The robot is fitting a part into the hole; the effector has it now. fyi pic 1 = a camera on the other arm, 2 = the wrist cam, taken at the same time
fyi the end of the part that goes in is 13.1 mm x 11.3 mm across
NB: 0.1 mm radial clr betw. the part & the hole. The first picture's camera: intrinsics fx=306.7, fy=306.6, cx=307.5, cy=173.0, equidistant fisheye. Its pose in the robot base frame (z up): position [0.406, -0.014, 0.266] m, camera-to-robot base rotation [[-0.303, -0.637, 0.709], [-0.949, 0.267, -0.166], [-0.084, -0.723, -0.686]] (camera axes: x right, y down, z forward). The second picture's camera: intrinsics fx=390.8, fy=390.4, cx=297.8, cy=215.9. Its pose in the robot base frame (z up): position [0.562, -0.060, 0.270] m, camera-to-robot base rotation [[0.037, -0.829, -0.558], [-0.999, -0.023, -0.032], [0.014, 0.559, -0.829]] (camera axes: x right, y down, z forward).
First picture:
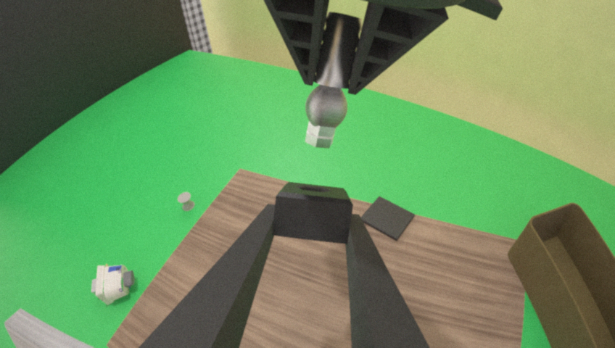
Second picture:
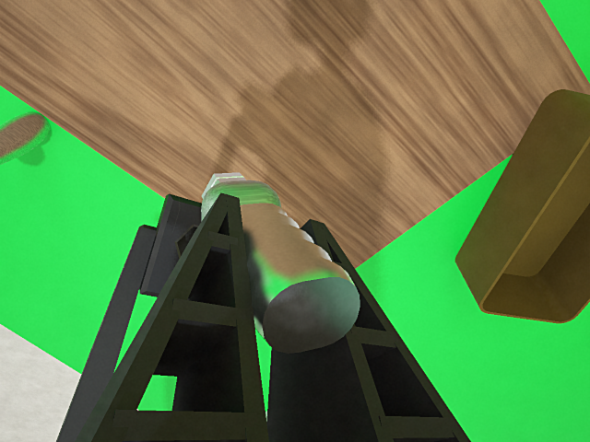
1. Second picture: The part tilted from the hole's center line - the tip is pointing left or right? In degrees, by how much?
0 deg

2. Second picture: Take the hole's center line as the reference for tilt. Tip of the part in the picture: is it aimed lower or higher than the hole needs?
higher

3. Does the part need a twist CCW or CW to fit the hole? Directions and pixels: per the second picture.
It needs a 21° twist CW.

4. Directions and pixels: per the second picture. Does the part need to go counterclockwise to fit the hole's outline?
No

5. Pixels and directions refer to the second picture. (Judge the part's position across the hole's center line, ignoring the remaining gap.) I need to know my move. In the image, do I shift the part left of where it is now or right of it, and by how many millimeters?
Left of it, 4.3 mm

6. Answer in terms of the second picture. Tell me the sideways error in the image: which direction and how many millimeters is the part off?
Right, 4.3 mm

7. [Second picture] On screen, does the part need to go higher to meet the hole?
No

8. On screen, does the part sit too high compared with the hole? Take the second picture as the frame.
Yes

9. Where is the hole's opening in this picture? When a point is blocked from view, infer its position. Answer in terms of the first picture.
(313, 188)

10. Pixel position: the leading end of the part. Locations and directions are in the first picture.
(318, 143)

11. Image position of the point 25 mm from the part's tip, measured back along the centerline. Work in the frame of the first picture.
(330, 89)

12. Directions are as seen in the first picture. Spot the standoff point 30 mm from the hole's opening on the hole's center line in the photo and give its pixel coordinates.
(321, 113)

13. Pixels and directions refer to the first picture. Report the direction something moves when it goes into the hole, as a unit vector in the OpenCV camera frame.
[-0.11, 0.99, 0.11]

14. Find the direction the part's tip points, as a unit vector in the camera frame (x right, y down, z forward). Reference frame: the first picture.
[-0.18, 0.89, 0.42]

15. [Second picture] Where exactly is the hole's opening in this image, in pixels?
(199, 247)

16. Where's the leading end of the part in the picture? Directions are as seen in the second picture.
(226, 193)

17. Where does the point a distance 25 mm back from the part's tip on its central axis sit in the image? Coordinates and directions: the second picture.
(251, 228)

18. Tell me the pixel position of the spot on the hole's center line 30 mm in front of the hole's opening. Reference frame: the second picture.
(218, 259)

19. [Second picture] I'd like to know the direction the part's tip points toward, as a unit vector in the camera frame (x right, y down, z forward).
[-0.36, -0.34, 0.87]

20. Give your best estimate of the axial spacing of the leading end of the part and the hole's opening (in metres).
0.0181

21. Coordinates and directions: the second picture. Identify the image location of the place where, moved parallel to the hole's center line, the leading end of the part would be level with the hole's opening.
(214, 196)

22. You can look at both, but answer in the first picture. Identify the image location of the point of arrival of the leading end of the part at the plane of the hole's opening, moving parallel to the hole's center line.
(314, 183)
